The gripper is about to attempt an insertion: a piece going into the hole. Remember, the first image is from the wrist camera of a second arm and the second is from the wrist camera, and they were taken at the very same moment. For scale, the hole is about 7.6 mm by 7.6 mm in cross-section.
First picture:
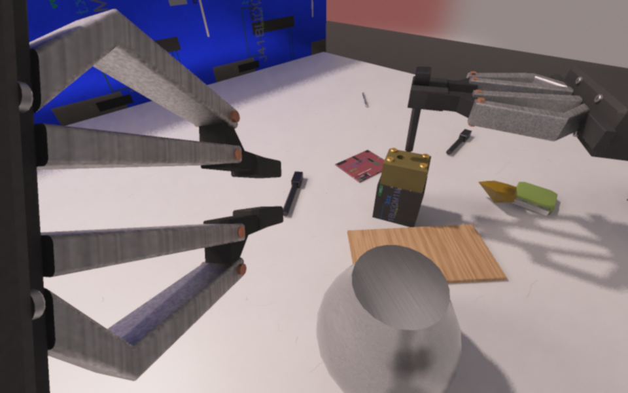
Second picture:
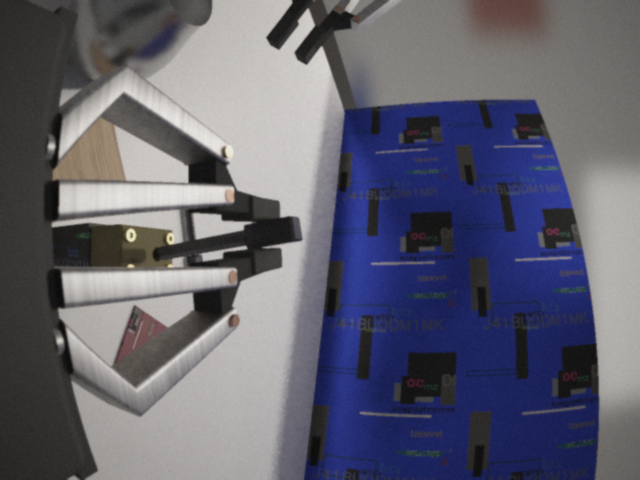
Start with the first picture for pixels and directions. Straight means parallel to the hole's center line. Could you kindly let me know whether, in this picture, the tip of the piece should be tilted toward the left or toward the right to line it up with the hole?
The tip should be tilted toward the left.
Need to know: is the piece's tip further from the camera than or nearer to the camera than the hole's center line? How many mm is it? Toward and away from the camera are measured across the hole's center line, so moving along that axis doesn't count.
0.7 mm nearer
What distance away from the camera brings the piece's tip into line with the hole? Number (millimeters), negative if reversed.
0.7
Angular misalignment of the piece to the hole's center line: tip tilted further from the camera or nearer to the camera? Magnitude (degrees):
7 degrees further
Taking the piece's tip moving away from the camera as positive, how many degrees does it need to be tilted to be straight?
-7°
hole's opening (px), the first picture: (401, 157)
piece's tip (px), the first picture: (409, 149)
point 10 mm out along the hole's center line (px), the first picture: (402, 148)
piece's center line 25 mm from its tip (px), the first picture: (413, 127)
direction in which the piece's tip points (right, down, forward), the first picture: [0.10, 0.68, 0.73]
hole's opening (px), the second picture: (157, 254)
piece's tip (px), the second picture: (163, 253)
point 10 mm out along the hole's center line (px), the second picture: (170, 254)
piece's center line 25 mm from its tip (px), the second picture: (200, 246)
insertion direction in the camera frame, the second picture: [-0.95, 0.03, 0.30]
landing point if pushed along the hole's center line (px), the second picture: (150, 253)
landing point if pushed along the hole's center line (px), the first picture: (406, 158)
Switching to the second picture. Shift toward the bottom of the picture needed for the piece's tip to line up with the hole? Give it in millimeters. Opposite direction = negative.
0.6
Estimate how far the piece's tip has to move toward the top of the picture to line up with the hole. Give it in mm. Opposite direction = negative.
-0.6
